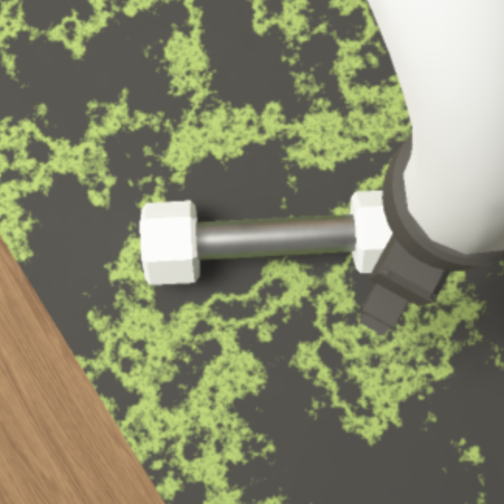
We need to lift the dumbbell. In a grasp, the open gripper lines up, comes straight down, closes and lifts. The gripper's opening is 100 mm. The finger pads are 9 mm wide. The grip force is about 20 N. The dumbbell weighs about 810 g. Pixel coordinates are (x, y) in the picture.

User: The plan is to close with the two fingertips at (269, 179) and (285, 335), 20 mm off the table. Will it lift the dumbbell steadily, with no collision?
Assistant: Yes
